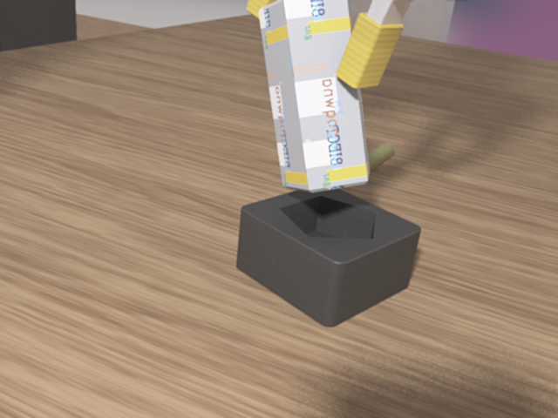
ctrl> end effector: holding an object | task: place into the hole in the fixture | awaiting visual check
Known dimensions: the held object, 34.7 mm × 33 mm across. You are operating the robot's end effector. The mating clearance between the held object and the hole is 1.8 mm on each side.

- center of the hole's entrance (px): (331, 217)
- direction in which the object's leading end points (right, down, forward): [0.14, 0.97, 0.18]
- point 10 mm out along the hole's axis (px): (335, 193)
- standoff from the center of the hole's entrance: 12.2 mm
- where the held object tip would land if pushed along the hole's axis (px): (325, 212)
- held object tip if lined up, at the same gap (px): (335, 188)
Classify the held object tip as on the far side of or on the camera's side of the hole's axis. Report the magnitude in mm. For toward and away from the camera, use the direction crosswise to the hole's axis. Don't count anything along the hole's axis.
far side, 3.9 mm
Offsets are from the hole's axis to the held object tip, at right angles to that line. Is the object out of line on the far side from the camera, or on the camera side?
On the far side from the camera, 3.9 mm.
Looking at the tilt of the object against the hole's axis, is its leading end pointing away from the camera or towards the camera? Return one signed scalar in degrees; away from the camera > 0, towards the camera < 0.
-12
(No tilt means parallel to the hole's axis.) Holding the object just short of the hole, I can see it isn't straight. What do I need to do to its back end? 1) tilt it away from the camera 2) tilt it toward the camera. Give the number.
2
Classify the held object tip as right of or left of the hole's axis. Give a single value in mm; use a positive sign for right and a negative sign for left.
-2.4
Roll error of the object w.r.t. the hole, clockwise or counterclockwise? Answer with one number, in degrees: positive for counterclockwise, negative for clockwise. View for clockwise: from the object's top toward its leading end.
0
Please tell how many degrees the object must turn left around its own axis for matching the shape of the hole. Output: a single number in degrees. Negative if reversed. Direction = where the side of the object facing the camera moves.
0
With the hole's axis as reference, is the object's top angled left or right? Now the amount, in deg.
left, 16°
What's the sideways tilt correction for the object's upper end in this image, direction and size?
Right, 16°
